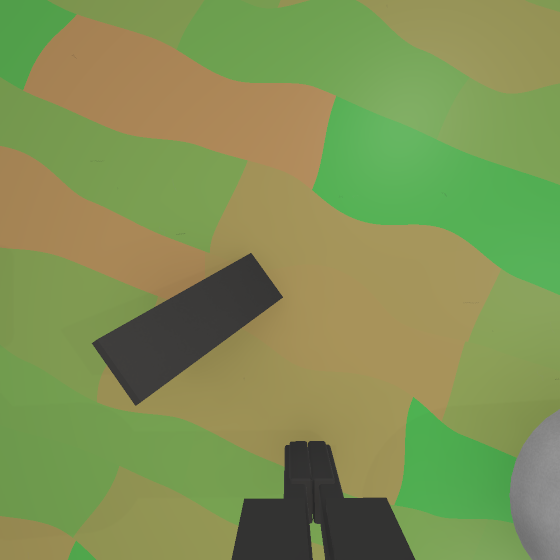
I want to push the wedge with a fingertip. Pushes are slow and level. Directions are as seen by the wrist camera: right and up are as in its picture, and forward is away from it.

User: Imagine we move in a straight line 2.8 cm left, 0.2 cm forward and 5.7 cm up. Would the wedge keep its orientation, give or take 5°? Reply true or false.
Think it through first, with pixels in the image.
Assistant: The push goes from [307, 458] to [235, 313].
In the image, it goes mostly up.
The center of mass is at [191, 326]. Projected to the push's height, it's at [196, 324].
The push's line passes right of the center of mass.
Pushing up, right of the center of mass, turns it counterclockwise.
Answer: false
